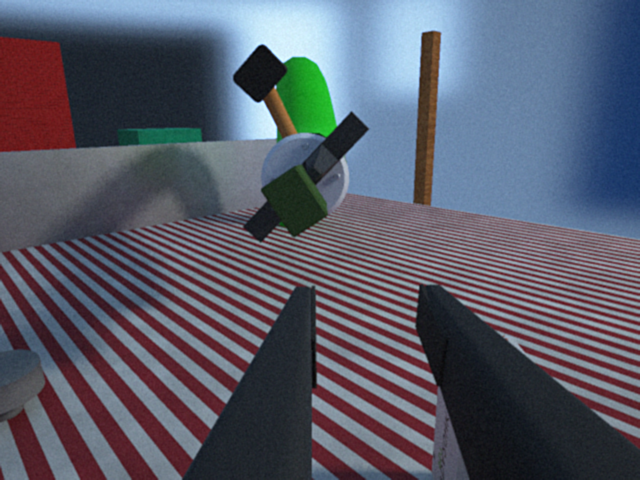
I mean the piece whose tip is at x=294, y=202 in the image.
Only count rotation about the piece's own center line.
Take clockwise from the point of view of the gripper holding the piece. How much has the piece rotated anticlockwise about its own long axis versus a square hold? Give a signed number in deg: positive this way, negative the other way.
13

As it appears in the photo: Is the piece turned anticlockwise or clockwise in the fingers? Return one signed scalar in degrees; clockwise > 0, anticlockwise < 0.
13

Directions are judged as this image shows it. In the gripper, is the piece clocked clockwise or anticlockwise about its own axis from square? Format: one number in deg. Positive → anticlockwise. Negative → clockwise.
-13

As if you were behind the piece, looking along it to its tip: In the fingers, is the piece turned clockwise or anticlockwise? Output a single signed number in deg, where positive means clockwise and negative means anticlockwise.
-13
